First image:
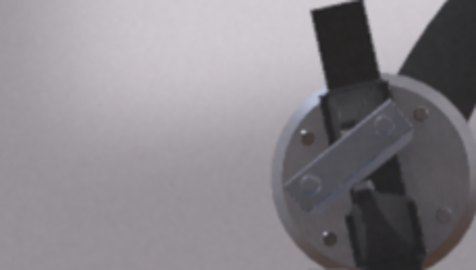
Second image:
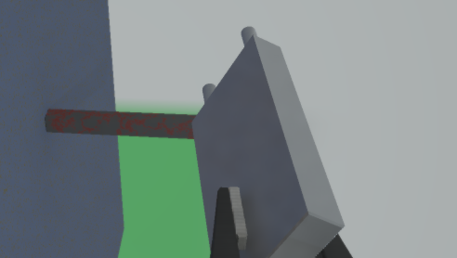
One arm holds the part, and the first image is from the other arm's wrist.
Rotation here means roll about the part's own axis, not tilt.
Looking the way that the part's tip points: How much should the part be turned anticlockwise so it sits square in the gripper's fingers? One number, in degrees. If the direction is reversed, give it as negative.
+26.8
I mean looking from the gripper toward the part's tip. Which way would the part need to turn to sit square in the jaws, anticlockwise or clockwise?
anticlockwise
